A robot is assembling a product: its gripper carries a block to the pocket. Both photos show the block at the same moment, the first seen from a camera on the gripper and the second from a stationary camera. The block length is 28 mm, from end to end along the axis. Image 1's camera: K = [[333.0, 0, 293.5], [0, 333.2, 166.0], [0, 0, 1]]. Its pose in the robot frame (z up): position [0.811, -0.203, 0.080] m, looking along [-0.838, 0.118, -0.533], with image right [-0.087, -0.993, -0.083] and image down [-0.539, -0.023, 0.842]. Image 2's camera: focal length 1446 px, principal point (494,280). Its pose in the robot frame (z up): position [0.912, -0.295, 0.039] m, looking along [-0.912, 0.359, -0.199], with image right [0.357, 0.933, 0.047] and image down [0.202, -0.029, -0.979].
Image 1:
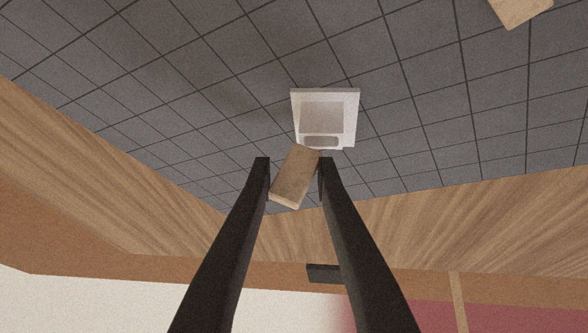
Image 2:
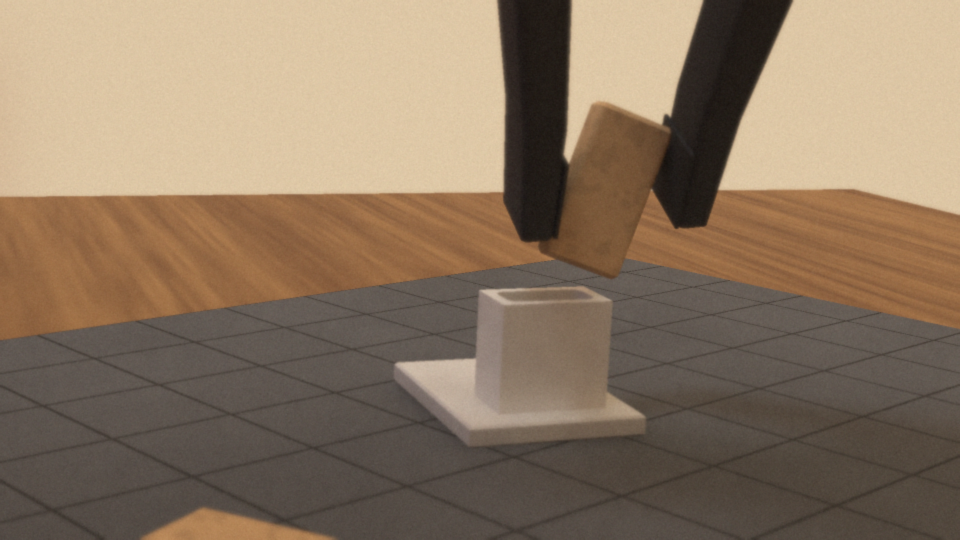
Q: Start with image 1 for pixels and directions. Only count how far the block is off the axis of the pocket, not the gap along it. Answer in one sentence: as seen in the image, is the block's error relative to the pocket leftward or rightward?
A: Its error is leftward.
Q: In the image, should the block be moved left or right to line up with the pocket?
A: Right
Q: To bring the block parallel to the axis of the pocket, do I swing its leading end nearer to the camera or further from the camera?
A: further
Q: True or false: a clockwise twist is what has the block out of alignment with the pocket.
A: True
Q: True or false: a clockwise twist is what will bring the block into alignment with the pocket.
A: False
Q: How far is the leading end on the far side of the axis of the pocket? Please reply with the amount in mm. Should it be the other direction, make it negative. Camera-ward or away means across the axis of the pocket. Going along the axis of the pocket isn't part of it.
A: 0.4
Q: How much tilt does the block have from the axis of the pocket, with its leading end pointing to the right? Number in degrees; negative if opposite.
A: 20
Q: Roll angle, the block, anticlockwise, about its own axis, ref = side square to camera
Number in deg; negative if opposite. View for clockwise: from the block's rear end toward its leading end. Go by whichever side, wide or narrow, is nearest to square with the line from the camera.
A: 13
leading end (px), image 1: (308,150)
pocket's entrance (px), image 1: (321,141)
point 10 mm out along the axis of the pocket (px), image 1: (320,159)
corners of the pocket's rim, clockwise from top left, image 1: (302,135), (338,136), (338,146), (304,146)
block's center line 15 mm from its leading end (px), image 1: (294,176)
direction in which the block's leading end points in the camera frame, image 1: [0.41, -0.79, 0.45]
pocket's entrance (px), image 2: (545,295)
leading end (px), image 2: (575,266)
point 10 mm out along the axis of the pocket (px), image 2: (548,238)
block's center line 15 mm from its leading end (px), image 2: (606,185)
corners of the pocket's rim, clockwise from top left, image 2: (493,291), (578,289), (597,298), (510,302)
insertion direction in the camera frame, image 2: [-0.05, 0.98, 0.20]
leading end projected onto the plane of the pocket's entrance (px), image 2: (574,294)
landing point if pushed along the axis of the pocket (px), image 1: (309,141)
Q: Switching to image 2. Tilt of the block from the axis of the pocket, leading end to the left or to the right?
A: left
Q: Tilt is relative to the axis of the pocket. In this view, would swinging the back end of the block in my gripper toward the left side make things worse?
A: No
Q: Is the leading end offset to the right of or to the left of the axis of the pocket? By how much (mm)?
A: 5.0 mm right
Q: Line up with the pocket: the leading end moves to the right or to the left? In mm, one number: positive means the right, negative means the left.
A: -5.0
